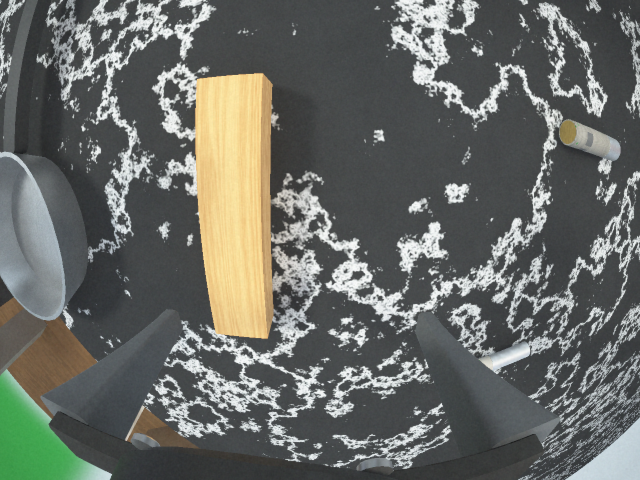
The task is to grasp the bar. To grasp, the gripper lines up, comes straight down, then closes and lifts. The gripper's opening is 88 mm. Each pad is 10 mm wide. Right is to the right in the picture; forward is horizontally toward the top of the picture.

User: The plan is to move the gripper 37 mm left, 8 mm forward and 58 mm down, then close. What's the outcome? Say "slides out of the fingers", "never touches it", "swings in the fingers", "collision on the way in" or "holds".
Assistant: holds
